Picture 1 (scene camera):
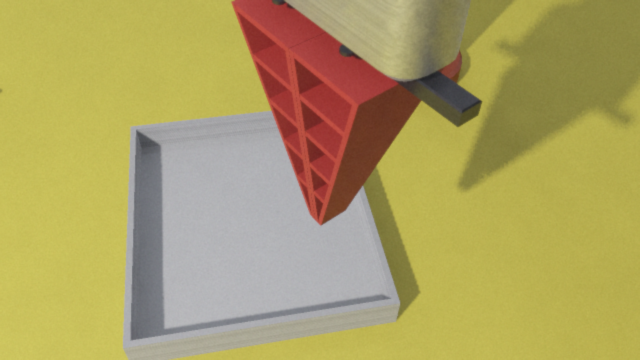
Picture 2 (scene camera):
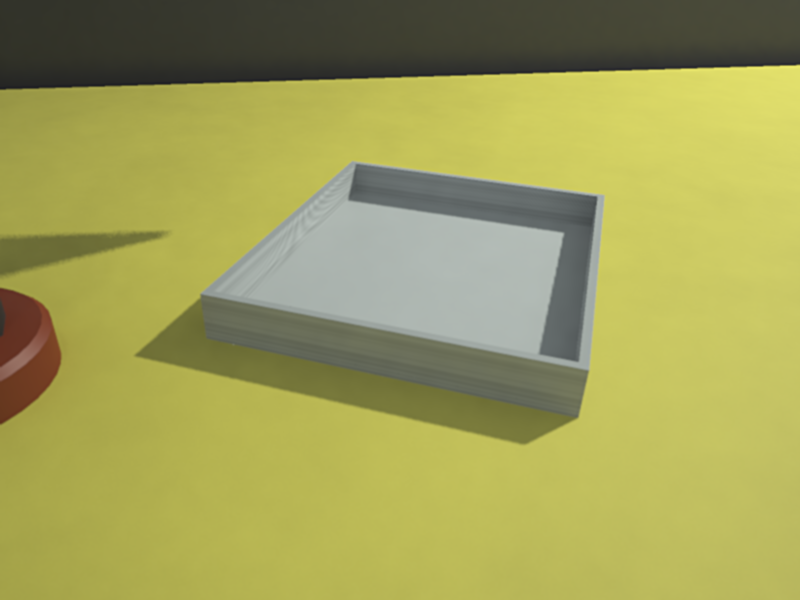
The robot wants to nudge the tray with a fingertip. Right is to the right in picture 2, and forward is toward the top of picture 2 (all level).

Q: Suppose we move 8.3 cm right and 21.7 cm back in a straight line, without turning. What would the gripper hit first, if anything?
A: Nothing
